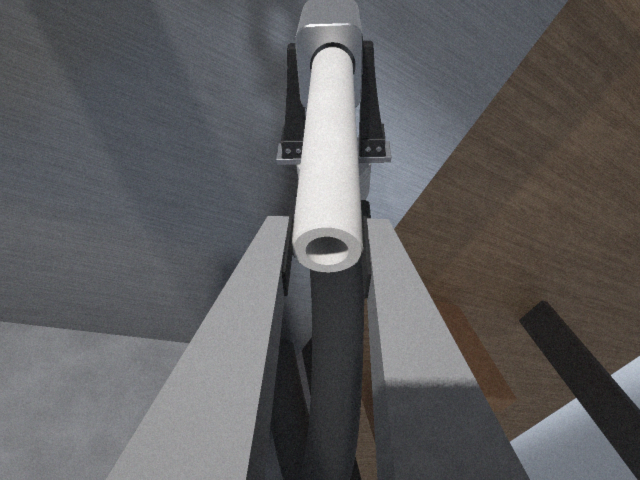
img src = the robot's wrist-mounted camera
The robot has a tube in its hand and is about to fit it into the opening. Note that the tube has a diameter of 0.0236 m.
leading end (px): (332,68)
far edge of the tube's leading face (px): (331,88)
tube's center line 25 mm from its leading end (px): (331,88)
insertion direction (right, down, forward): [0.02, -0.69, 0.72]
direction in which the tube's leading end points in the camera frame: [0.03, -0.73, 0.69]
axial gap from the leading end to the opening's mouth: 2.0 mm
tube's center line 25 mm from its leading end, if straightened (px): (331,86)
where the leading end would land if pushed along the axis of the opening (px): (332,67)
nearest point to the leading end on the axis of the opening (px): (332,67)
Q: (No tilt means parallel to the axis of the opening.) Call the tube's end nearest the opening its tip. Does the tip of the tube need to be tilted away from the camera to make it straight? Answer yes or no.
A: yes
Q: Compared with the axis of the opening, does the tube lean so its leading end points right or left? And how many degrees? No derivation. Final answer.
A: 0 degrees
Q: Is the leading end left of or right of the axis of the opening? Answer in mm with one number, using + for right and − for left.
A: -0.2
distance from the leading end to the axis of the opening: 0.4 mm
